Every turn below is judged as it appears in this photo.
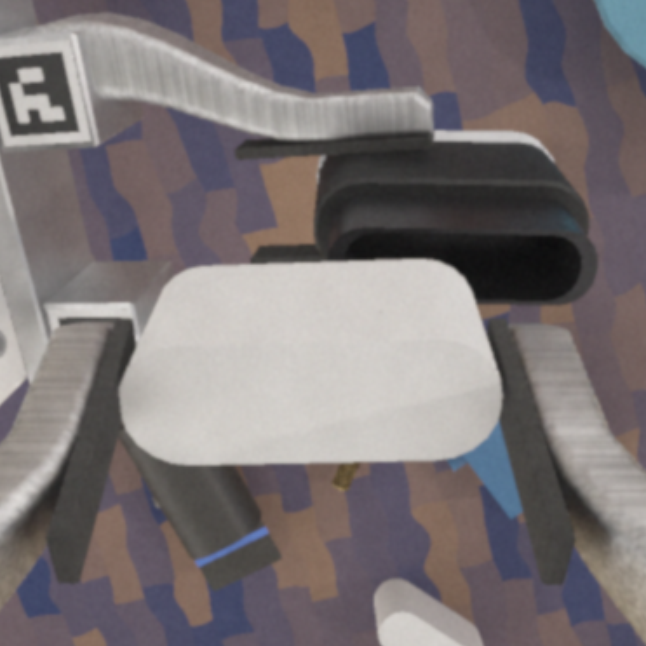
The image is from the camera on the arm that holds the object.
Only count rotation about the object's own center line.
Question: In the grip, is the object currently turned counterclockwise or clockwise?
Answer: Counterclockwise
